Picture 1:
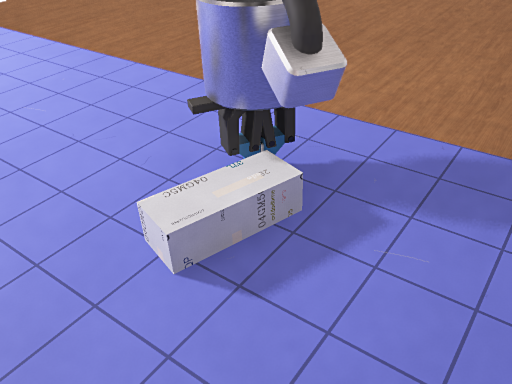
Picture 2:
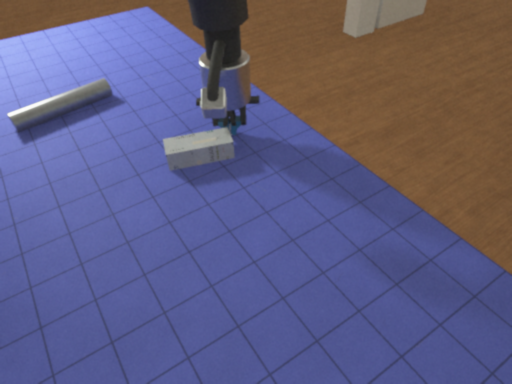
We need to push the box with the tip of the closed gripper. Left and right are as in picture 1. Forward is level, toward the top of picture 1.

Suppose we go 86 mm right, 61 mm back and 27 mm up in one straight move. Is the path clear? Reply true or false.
false
